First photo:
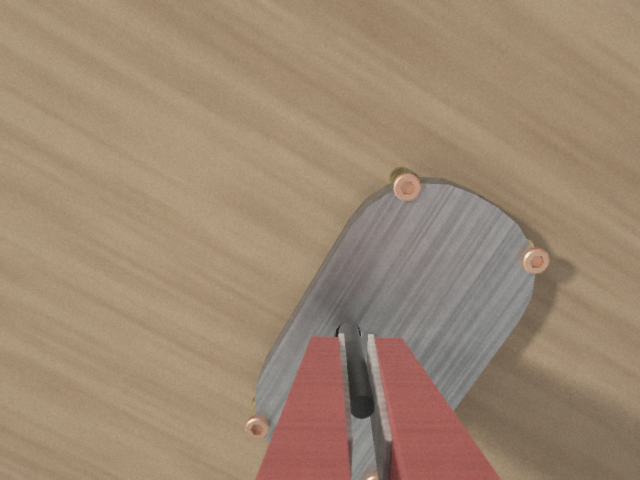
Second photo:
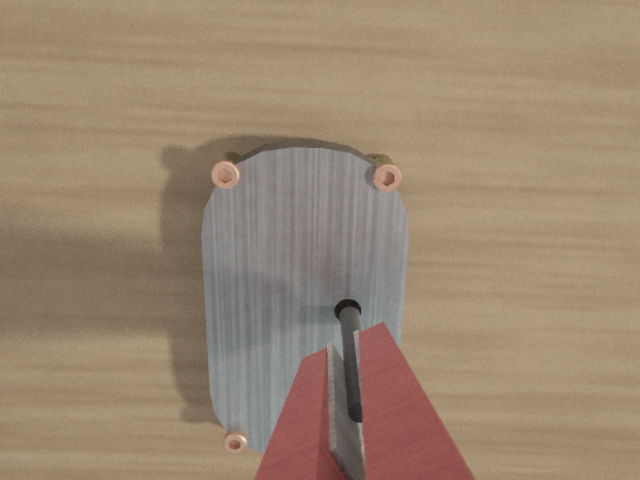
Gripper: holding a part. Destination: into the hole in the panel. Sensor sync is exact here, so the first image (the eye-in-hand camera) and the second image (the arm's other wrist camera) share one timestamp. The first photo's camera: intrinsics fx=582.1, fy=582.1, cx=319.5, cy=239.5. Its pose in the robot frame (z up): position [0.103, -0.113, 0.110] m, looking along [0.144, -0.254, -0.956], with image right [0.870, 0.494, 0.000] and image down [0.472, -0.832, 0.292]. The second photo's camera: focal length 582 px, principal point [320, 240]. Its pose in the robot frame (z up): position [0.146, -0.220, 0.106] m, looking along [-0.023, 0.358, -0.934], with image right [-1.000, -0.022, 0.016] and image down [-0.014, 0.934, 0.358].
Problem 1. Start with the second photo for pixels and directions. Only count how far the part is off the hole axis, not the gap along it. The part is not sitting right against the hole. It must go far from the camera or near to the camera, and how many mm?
Near to the camera, by 1.0 mm.

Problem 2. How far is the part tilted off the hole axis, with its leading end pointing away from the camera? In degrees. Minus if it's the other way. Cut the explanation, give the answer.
-3
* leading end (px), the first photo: [348, 331]
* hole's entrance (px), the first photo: [348, 335]
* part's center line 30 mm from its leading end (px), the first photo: [361, 402]
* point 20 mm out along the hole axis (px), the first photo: [352, 382]
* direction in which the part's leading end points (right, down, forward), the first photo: [-0.02, -0.25, 0.97]
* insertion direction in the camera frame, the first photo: [0.00, -0.29, 0.96]
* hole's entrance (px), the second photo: [347, 311]
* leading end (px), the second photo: [349, 315]
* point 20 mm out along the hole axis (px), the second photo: [354, 361]
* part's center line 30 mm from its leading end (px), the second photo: [360, 407]
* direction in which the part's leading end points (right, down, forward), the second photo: [-0.01, -0.40, 0.91]
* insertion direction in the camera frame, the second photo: [-0.02, -0.36, 0.93]
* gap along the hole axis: 0.3 mm
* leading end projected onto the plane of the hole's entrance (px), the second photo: [349, 314]
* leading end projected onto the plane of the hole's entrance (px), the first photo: [348, 331]

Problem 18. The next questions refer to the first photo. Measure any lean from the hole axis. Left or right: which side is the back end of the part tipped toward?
Right

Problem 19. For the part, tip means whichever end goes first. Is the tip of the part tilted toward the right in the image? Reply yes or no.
no
